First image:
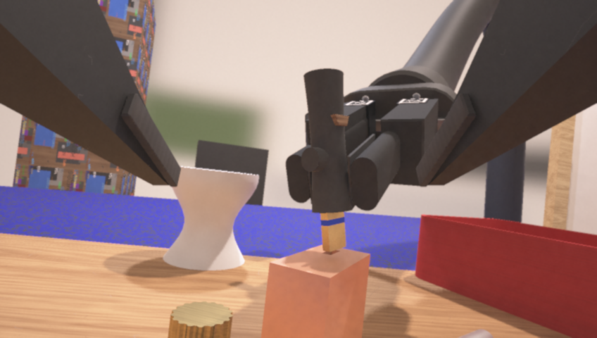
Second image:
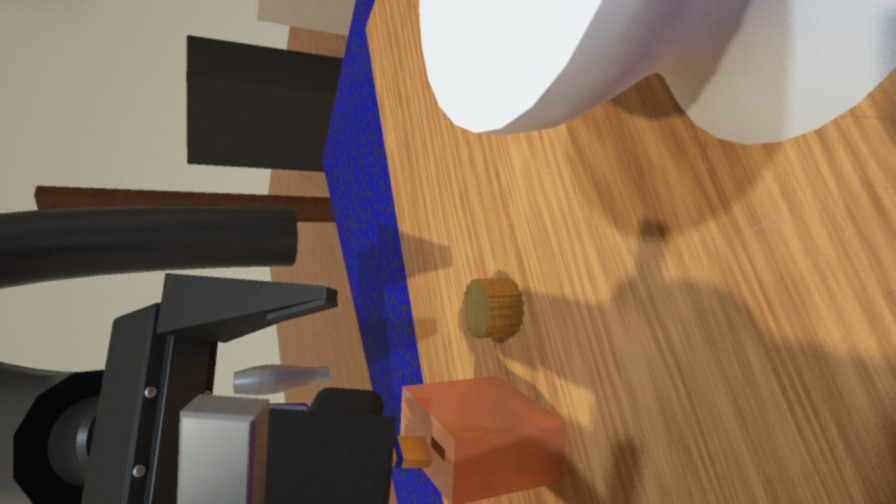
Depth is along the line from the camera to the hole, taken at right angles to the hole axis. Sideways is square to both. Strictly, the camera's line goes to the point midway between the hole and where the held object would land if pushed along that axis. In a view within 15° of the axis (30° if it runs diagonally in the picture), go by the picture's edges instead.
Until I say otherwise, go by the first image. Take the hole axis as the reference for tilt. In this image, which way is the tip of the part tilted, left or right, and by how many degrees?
Right, 10 degrees
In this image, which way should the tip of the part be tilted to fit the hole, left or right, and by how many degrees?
Left, 10 degrees
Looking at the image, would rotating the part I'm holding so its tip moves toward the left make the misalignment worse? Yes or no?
No
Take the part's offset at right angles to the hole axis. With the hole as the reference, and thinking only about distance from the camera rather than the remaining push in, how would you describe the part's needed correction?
Further from the camera
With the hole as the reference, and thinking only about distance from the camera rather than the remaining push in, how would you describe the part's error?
Closer to the camera than the target
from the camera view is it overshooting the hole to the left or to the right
to the right
